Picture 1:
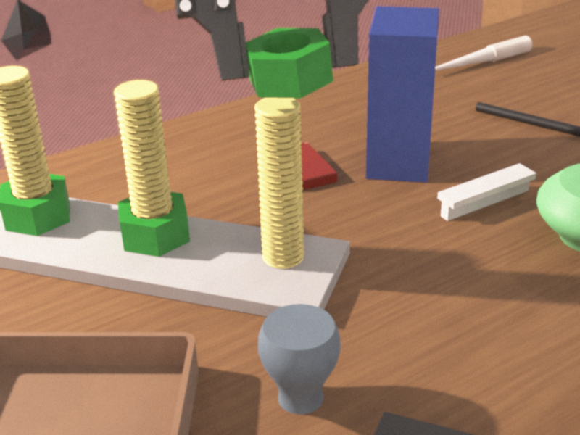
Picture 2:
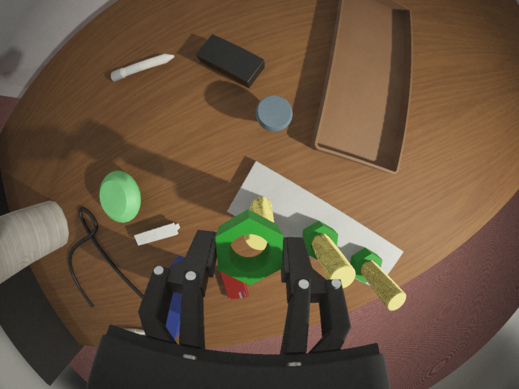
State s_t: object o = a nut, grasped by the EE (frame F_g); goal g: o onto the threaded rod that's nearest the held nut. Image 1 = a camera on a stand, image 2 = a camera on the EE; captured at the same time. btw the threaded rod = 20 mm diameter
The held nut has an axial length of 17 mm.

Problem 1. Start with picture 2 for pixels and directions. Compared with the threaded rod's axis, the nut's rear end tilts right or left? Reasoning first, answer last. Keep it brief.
Leading end at (248, 240)
10 mm back along its center line: (249, 248)
If it were straight, that would be at (247, 247)
The difference has a component of 2.0 px right
At about 1.94 px/mm, that's 2.0 / 1.94 = 1.0 mm
Its rear end leans asin(1.0 / 10) = 6° that way, so its leading end points left
Final answer: right
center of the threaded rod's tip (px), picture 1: (277, 104)
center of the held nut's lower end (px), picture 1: (291, 81)
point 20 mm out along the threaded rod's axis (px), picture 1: (275, 60)
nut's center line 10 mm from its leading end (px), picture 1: (288, 59)
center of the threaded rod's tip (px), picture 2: (259, 236)
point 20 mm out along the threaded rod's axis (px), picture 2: (258, 249)
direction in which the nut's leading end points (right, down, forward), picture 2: [-0.07, -0.16, 0.98]
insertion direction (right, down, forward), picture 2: [0.03, -0.15, 0.99]
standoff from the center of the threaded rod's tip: 10.6 mm
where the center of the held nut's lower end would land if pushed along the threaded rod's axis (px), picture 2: (250, 233)
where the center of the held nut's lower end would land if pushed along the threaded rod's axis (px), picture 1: (291, 104)

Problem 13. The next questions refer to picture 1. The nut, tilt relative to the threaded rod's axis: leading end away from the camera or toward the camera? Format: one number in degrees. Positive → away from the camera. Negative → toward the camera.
1
